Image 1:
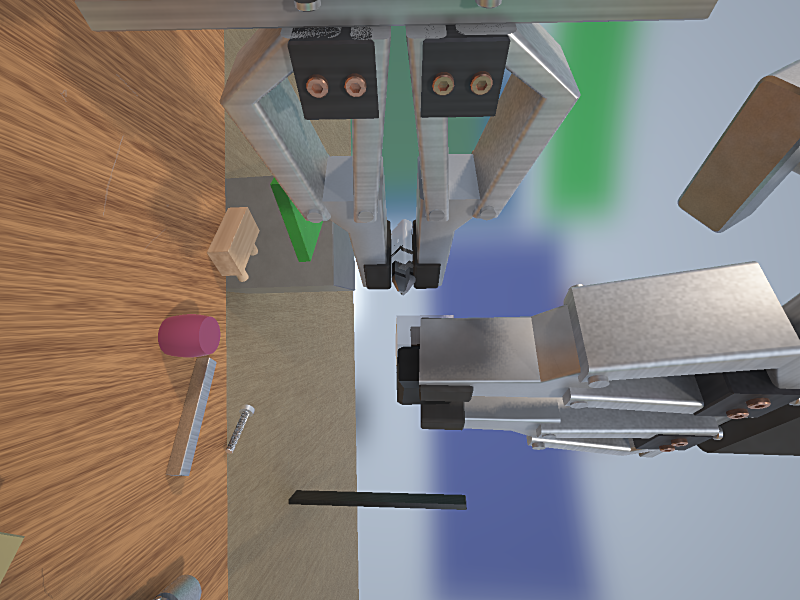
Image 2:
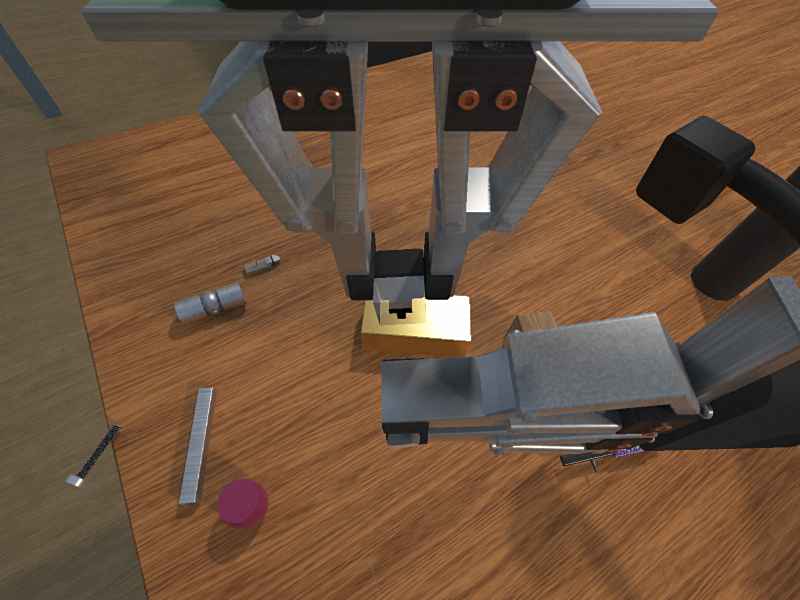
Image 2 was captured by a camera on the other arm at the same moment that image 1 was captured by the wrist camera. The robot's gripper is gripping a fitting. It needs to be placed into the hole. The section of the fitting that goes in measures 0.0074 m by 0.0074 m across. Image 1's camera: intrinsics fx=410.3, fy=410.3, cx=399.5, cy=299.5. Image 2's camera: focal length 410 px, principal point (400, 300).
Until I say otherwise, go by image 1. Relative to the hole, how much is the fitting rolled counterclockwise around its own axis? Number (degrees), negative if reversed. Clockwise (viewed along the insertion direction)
29
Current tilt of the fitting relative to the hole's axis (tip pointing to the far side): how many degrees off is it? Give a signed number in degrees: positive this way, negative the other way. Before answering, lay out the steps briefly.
Tip at (402, 292)
30 mm back along its center line: (401, 229)
If it were straight, that would be at (399, 230)
The difference has a component of 0.6 px to the near side
At about 1.69 px/mm, that's 0.6 / 1.69 = 0.4 mm
Its back end leans asin(0.4 / 30) = 1° that way, so its tip points to the far side
Final answer: 1
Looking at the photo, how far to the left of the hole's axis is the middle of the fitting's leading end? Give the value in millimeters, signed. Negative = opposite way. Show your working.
Tip at (402, 292), hole at (422, 328)
Gap along the axis ≈ 15.5 mm
Pushed straight in, it lands at (403, 329)
Its miss has a component of 19.1 px left
Scale that way ≈ 2.91 px/mm
Offset = 19.1 / 2.91 = 6.6 mm
Final answer: 6.6
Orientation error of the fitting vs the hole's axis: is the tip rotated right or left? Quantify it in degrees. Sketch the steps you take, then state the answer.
Tip at (402, 292)
30 mm back along its center line: (401, 229)
If it were straight, that would be at (399, 230)
The difference has a component of 1.7 px right
At about 2.48 px/mm, that's 1.7 / 2.48 = 0.7 mm
Its back end leans asin(0.7 / 30) = 1° that way, so its tip points left
Final answer: left, 1°
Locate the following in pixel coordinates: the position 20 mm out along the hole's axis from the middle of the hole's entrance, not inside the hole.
(419, 281)
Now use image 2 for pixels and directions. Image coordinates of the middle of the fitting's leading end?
(401, 359)
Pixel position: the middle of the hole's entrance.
(401, 313)
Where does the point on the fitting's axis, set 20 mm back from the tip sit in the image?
(402, 413)
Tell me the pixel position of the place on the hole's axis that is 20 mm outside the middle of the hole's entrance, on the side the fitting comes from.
(401, 364)
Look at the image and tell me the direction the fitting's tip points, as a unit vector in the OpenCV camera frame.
[-0.02, -0.86, 0.51]
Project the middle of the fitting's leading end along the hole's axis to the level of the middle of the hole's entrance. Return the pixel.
(401, 321)
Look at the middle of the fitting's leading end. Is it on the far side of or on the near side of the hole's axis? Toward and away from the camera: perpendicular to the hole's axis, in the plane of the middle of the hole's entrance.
far side
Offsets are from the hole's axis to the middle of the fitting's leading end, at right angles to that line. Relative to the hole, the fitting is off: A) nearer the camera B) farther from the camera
B
